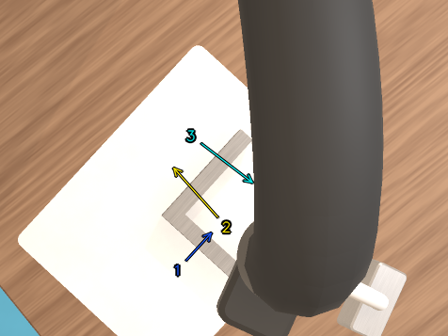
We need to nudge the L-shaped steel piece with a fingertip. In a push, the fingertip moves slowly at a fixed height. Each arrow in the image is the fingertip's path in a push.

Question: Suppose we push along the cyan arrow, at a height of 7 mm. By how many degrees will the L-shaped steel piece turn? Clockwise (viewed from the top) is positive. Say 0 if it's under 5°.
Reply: 37
